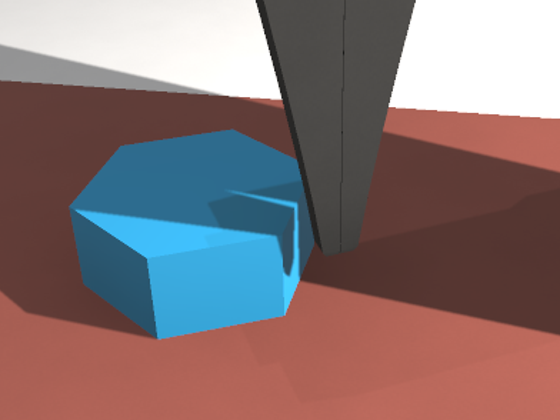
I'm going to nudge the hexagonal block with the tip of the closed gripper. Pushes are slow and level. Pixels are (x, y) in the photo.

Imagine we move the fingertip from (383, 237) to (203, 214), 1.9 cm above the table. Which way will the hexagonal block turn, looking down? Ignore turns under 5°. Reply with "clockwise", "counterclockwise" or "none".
none
